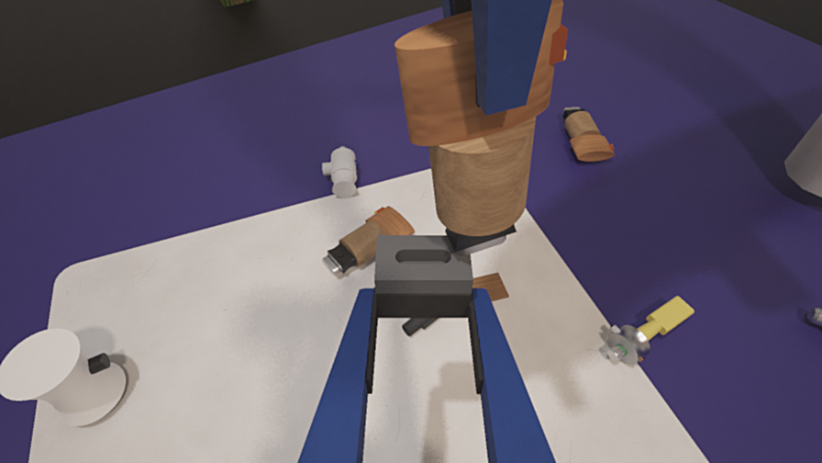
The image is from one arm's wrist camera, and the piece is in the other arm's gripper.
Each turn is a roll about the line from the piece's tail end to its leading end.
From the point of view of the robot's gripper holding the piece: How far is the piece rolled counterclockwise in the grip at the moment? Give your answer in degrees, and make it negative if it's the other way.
3
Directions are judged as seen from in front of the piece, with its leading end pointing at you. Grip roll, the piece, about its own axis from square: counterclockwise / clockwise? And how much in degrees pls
Clockwise, 3°
